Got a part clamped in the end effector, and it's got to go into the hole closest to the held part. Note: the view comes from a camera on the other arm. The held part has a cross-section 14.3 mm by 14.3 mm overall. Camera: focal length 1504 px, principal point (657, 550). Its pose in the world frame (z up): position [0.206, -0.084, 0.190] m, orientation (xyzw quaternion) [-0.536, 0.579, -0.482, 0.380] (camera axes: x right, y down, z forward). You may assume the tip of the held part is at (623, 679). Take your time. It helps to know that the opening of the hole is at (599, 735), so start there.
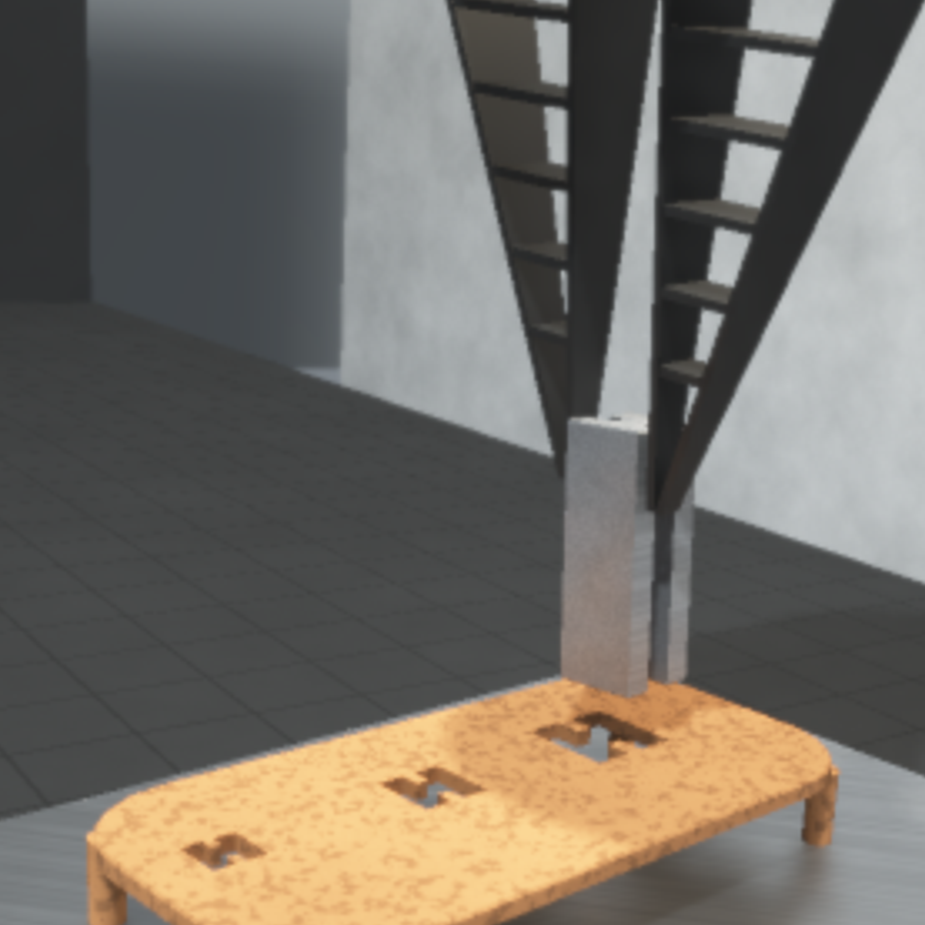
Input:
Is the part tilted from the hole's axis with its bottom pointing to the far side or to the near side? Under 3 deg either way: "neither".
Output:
neither
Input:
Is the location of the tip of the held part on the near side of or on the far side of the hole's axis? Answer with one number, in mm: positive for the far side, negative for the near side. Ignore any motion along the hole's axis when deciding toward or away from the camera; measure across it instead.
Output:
1.1
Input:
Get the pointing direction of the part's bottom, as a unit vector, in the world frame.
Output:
[-0.03, -0.03, -1.00]
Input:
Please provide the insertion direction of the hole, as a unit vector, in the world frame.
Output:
[0.00, 0.00, -1.00]
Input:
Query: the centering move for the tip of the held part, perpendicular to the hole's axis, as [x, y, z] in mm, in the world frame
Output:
[-0.7, 3.3, 0.0]
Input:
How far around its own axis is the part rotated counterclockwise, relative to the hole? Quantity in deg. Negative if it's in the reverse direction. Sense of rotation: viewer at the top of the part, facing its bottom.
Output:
3
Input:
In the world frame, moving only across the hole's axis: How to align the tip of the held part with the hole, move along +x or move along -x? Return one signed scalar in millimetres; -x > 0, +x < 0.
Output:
0.7
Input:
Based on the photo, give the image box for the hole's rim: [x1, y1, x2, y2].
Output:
[535, 711, 662, 762]
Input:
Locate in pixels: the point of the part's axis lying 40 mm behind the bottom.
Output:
(632, 434)
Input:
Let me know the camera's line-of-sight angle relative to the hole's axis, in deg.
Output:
69 deg
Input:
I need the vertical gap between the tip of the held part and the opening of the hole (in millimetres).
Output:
9.6 mm
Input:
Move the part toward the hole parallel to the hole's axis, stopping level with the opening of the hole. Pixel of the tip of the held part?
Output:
(618, 734)
